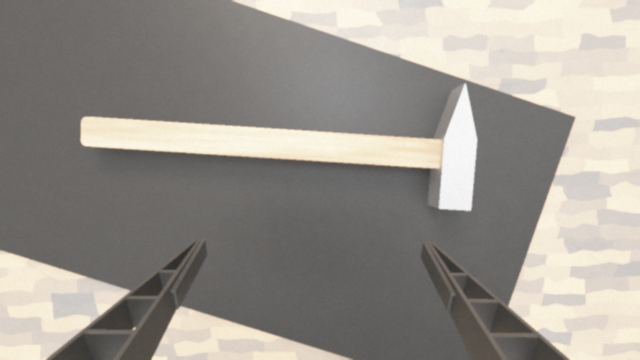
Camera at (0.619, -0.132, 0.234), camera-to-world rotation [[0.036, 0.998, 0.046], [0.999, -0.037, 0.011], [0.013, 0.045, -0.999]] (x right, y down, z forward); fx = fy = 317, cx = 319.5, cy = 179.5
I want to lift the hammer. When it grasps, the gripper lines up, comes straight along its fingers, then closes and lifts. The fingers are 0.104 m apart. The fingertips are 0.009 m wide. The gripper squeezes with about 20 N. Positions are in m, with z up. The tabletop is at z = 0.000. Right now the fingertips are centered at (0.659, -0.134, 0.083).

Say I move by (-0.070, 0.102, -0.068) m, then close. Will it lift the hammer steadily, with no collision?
Yes.
